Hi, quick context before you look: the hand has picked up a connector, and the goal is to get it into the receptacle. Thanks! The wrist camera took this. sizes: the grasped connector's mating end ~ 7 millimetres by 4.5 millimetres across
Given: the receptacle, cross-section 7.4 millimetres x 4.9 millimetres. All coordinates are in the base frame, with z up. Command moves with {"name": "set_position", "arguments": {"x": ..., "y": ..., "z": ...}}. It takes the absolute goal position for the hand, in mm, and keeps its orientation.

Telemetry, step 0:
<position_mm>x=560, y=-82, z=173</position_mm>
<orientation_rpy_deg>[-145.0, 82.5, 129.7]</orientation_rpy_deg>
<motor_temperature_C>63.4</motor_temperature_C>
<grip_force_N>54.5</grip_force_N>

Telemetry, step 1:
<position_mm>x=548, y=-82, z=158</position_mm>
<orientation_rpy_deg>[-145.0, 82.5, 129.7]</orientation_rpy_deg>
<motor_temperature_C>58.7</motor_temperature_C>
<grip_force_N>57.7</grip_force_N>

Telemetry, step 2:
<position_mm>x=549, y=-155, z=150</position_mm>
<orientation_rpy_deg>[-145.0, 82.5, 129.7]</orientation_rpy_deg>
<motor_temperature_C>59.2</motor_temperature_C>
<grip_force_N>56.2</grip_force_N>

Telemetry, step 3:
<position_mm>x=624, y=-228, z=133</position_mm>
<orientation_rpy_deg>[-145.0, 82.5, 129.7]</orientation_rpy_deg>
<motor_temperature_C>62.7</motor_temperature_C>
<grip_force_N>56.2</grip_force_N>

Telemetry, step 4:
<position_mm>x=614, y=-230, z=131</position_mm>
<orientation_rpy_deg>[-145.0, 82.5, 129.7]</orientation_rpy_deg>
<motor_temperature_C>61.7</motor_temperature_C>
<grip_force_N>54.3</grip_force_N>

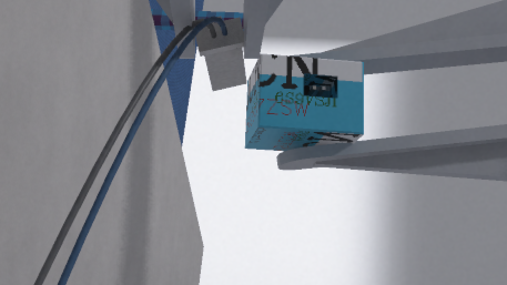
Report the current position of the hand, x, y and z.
x=614, y=-230, z=131
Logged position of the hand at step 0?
x=560, y=-82, z=173
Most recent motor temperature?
61.7 C
